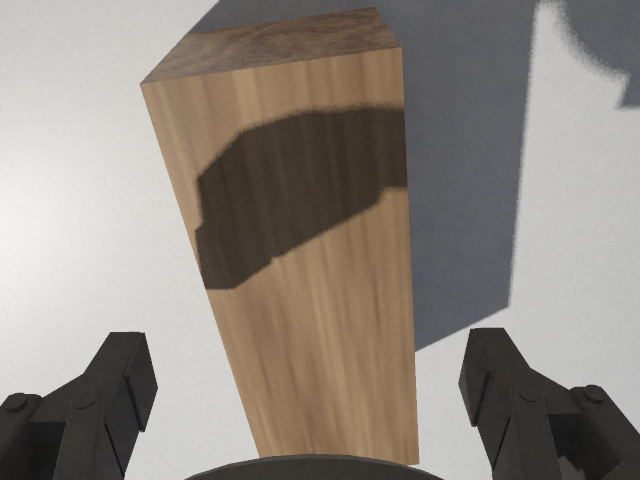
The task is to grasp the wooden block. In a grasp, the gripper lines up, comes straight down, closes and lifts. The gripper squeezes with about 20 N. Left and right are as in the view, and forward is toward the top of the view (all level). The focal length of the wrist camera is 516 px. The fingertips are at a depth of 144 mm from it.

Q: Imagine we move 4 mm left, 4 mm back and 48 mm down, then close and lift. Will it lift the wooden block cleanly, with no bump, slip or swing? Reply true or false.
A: true

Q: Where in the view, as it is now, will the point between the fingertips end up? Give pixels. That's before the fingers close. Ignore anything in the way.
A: [296, 269]

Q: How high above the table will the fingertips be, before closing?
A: 35 mm

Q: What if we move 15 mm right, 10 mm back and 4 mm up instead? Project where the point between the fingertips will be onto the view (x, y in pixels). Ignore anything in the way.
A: [360, 392]
